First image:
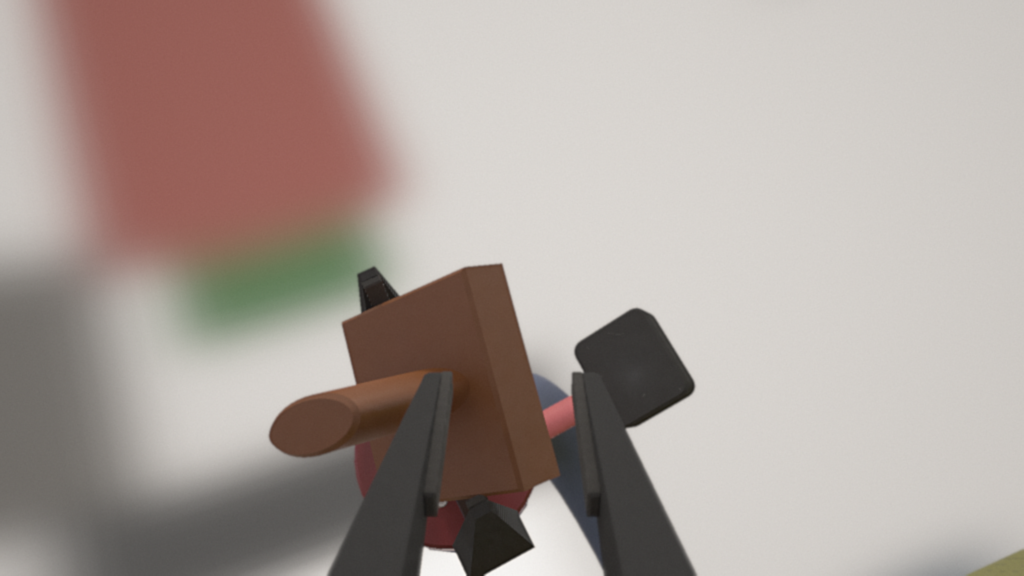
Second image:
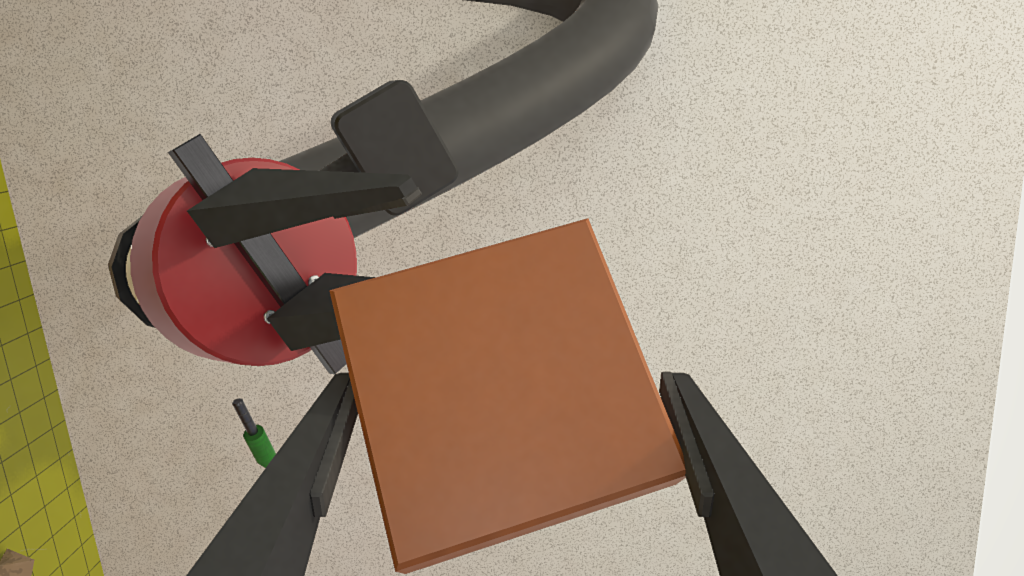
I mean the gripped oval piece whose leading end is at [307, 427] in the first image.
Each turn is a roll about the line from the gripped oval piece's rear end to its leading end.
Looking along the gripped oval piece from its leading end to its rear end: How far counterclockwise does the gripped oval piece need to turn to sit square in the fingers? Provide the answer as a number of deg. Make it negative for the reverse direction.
17.4
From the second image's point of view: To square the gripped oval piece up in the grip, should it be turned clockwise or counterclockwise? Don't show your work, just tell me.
clockwise
